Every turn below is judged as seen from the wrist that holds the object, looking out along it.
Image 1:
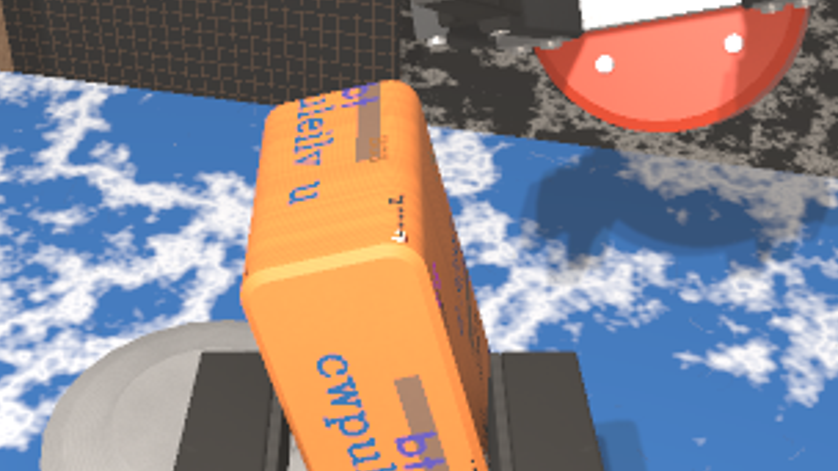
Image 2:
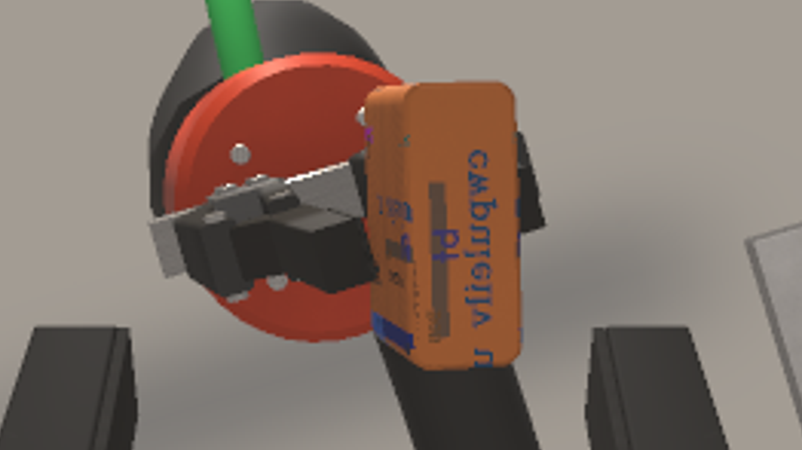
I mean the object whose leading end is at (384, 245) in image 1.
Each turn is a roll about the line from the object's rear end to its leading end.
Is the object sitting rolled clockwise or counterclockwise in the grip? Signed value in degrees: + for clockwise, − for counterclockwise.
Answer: -15
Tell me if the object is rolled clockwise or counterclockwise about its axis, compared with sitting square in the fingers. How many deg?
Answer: 15° counterclockwise
